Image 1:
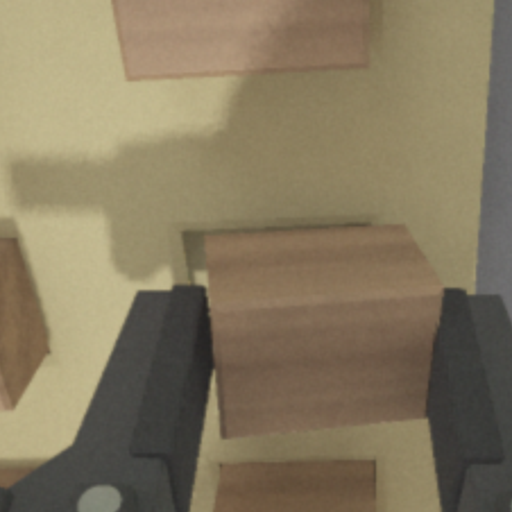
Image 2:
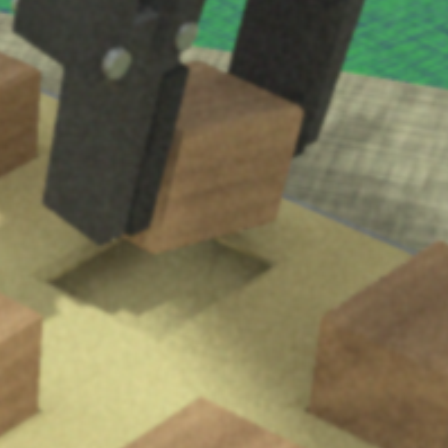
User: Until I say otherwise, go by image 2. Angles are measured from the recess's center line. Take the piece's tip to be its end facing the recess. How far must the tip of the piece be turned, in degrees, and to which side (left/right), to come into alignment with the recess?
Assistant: 7 degrees, right
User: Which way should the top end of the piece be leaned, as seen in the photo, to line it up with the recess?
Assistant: Left
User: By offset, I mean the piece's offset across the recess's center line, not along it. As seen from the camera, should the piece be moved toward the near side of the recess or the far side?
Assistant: near
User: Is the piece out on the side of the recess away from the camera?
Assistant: Yes
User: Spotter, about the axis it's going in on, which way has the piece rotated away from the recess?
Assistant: Clockwise
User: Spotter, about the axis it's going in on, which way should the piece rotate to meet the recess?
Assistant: Counterclockwise
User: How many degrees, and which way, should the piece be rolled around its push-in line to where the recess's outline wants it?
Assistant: 4° counterclockwise.
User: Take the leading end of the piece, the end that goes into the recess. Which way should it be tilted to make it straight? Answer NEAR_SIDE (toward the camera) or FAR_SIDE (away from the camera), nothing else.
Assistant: FAR_SIDE
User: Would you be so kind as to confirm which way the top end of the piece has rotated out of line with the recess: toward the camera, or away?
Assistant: Away
